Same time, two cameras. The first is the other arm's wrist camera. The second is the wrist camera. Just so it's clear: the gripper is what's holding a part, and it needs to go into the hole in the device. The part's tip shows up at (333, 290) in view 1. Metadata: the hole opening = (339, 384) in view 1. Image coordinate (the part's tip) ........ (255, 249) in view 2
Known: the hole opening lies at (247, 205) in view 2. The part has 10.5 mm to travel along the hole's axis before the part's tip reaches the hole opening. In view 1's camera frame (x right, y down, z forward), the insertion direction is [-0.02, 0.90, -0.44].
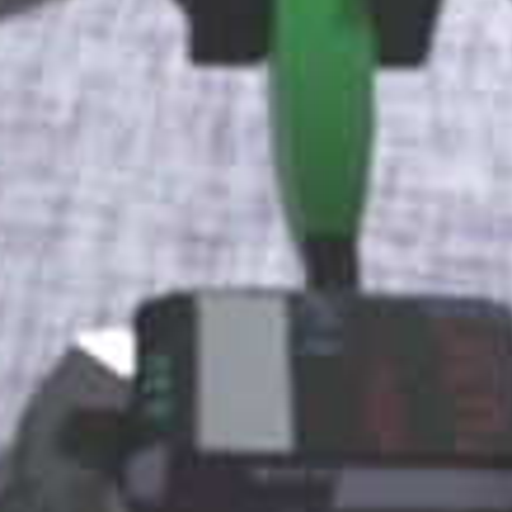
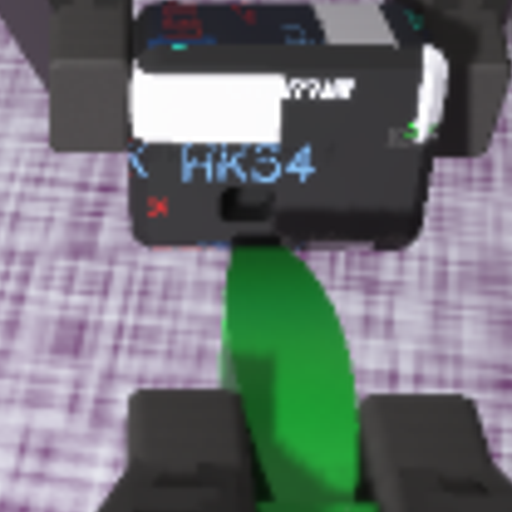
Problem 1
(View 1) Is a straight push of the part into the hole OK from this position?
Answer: Yes. It's lined up and straight, so push it straight in.
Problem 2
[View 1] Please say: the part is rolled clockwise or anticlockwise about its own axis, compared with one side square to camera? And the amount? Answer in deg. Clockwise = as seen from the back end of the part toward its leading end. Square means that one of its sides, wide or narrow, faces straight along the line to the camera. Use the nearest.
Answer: Unclear from this view: probably between 9 degrees clockwise and 28 degrees anticlockwise. I'd look again from closer, or from another side.
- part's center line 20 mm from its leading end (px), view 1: (322, 128)
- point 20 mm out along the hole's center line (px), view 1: (328, 210)
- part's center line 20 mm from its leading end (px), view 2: (274, 348)
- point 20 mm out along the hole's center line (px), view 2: (263, 293)
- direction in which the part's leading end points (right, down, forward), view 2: [0.02, -0.57, 0.82]
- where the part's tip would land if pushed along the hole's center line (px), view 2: (246, 206)
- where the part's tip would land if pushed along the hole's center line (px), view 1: (339, 384)
